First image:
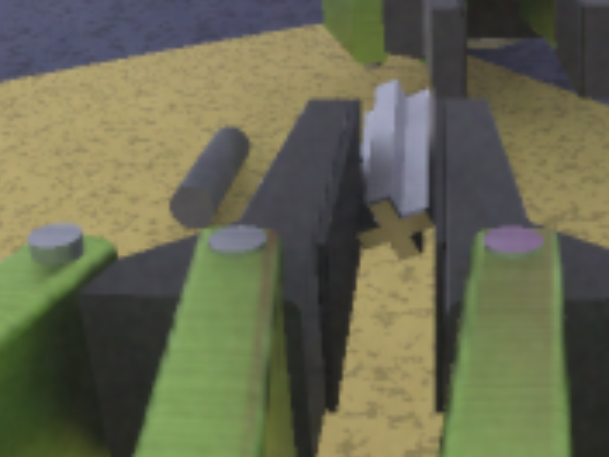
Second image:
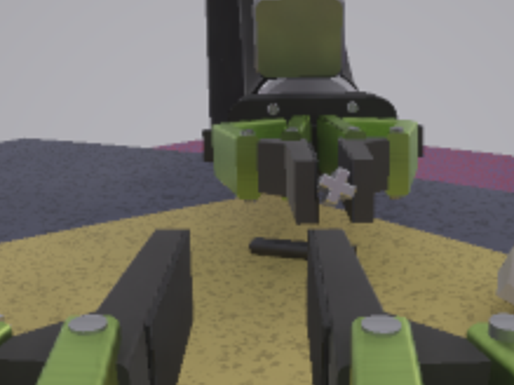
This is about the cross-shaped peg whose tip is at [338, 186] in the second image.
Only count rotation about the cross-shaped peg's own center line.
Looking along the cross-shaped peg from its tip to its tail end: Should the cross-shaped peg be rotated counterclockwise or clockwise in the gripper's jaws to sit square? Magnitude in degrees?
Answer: counterclockwise, 24 degrees
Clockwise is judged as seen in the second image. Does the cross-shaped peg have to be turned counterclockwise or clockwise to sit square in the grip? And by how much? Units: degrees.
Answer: counterclockwise, 24 degrees
